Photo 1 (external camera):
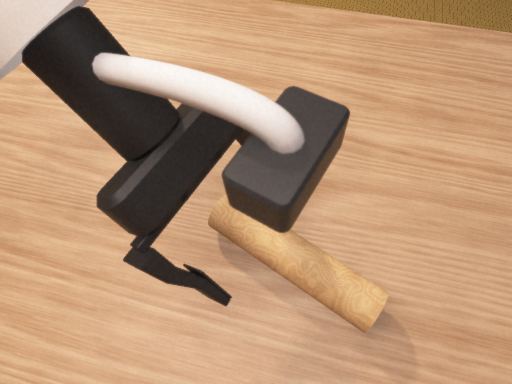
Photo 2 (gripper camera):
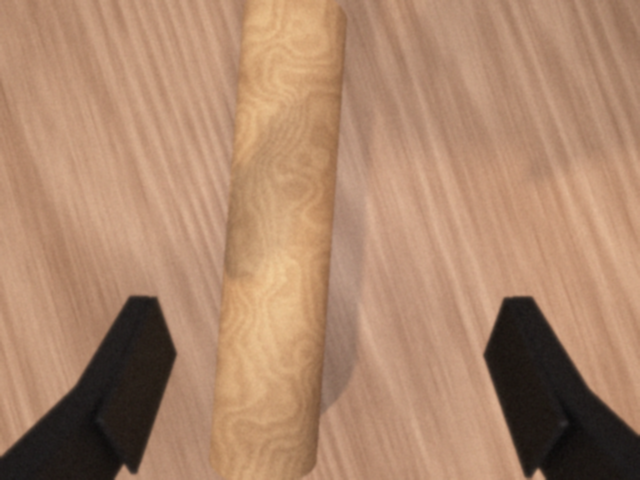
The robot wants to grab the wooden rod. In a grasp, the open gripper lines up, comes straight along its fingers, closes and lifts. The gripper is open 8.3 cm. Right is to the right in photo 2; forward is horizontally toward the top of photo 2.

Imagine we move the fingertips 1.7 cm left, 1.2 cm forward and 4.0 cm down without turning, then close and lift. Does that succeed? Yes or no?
Yes
